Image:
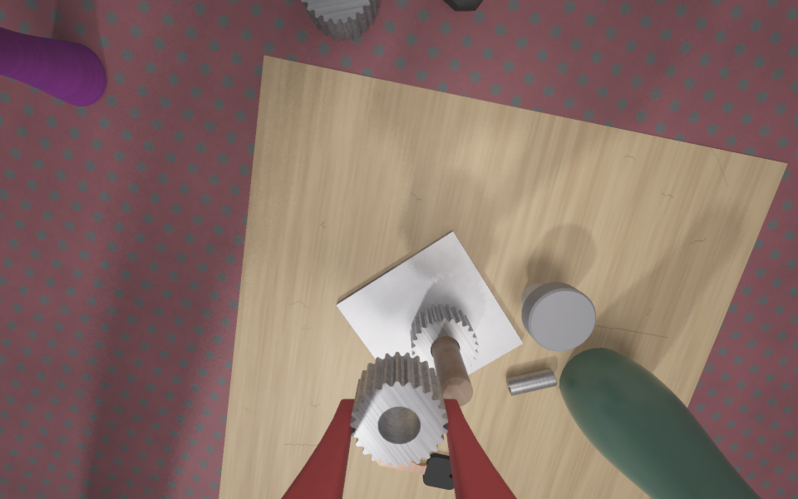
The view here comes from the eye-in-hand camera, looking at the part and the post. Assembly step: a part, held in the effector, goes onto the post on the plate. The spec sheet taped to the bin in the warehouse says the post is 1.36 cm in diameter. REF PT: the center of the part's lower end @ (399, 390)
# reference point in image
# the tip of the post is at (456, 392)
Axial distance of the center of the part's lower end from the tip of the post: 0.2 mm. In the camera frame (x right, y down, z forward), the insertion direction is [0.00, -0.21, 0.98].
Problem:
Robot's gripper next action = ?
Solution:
Shift the part 22.9 mm right and 4.2 mm farther from the camera. Then guide it straight on.
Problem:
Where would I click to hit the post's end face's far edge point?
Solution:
(458, 406)
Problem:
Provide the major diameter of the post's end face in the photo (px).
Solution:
33
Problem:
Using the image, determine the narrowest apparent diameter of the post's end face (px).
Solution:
30
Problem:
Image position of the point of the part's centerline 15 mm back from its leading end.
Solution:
(399, 415)
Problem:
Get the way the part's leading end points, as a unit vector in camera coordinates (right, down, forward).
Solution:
[0.00, -0.21, 0.98]
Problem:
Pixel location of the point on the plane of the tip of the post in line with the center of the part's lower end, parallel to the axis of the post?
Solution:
(399, 389)
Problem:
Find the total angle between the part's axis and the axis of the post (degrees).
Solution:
0.0
